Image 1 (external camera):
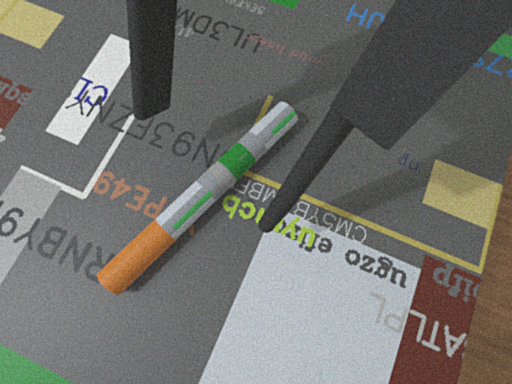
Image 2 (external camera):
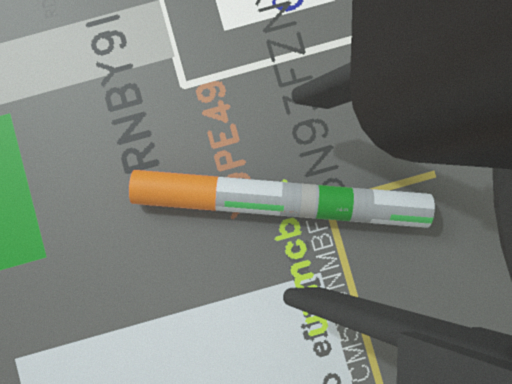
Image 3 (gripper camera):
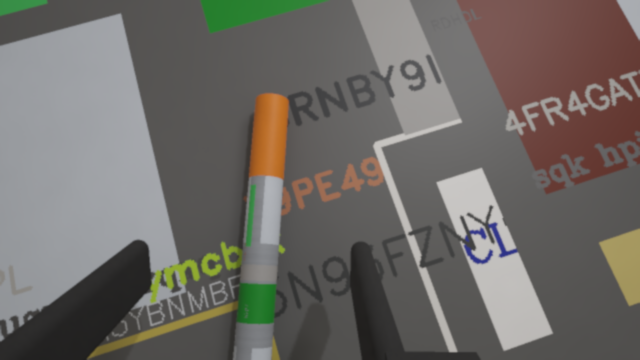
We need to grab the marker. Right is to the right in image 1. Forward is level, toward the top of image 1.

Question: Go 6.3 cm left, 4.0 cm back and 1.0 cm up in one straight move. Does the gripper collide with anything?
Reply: No.
